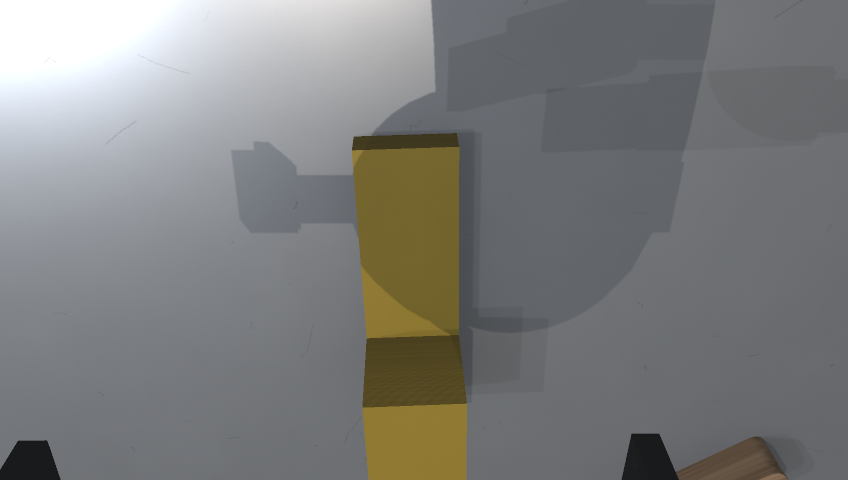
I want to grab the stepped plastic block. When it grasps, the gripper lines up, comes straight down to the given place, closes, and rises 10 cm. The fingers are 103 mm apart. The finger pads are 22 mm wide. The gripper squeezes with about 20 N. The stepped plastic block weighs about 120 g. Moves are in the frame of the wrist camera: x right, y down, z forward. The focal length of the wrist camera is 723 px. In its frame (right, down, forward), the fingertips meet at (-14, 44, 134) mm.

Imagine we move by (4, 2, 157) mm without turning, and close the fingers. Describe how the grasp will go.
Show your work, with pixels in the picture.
Open fingertips: (270, 355) and (526, 353)
Their height above the table: 30 mm
Way in: clear.
The fingers overlap it by 26 mm from their tips.
Width at the pads: 39 mm
Once gripped, the pads press on it head-on.
Weight: about 120 g
Center of mass: (413, 345), 2 mm horizontally from the middle of where it's gripped
The pads can hold that.
Answer: It's held firmly, and lifts cleanly.

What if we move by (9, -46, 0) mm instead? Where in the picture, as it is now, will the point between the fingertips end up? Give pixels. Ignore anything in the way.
(392, 231)

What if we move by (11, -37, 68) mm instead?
(412, 263)

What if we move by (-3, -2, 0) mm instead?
(327, 467)
